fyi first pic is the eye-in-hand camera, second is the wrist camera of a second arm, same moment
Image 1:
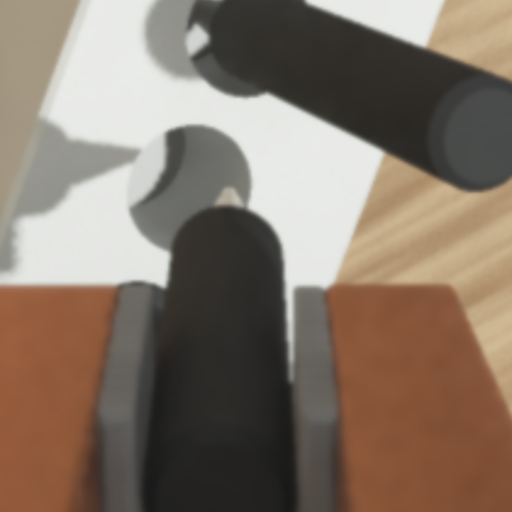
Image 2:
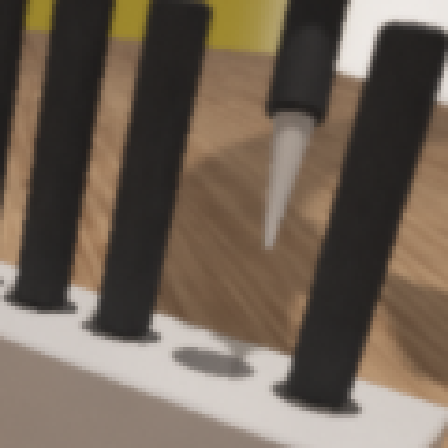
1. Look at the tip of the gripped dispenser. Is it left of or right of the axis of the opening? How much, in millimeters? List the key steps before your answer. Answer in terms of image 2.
Tip at (267, 247), opening at (212, 362)
Gap along the axis ≈ 19.9 mm
Pushed straight in, it lands at (240, 363)
Its miss has a component of 26.9 px right
Scale that way ≈ 5.99 px/mm
Offset = 26.9 / 5.99 = 4.5 mm
Answer: 4.5 mm right

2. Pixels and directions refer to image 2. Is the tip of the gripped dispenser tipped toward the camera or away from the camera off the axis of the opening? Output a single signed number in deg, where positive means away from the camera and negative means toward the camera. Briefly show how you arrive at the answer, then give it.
If it were straight, the gripped dispenser would be seen about 82° from end-on
It's seen about 104° from end-on
Its tail end leans 104 - 82 = 22° away from the camera, so its tip points toward the camera
Answer: -22

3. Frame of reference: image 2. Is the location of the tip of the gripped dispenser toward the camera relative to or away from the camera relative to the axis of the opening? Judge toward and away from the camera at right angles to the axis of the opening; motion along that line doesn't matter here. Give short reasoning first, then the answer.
Image 2: tip at (267, 247), opening at (212, 362)
Image 1: tip at (229, 194), opening at (189, 189)
Let g be the gap along the axis, d the offset away from image 2's camera, and s the offset to the right in image 2
s ≈ 4.5 mm
In image 2 it looks 20.0 mm out along the axis: 0.96 g + 0.28 d - 0.01 s = 20.0
In image 1 it looks 3.4 mm out along the axis: 0.41 g - 0.74 d - 0.53 s = 3.4
Solving: g = 19.9 mm, d = 3.2 mm
Answer: Away
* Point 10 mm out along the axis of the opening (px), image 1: (222, 211)
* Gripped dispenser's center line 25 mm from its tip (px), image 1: (226, 268)
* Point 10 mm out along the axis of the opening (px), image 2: (225, 304)
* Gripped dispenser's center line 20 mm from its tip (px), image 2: (292, 128)
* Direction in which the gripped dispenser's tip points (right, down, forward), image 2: [-0.21, 0.98, -0.05]
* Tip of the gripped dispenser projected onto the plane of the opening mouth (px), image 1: (162, 150)

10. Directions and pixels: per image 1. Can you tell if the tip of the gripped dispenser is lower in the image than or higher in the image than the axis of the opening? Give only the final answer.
Higher

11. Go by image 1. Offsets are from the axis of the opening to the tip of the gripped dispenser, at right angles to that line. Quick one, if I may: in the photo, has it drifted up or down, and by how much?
Up, 4.6 mm
